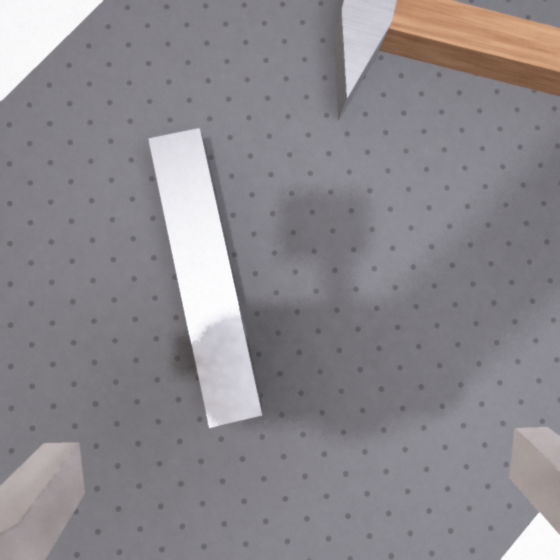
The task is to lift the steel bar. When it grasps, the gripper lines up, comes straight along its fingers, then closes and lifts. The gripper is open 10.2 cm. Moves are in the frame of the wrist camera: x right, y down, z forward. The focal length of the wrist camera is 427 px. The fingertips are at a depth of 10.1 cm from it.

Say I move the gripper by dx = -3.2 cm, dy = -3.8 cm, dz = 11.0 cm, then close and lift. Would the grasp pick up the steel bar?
Yes

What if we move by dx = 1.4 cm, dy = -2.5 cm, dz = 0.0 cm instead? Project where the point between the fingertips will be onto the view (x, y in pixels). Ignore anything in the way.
[358, 357]

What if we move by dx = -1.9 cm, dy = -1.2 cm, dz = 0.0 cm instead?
[220, 410]

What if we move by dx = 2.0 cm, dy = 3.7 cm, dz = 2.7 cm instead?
[361, 545]

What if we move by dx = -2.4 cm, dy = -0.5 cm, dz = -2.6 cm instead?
[170, 493]
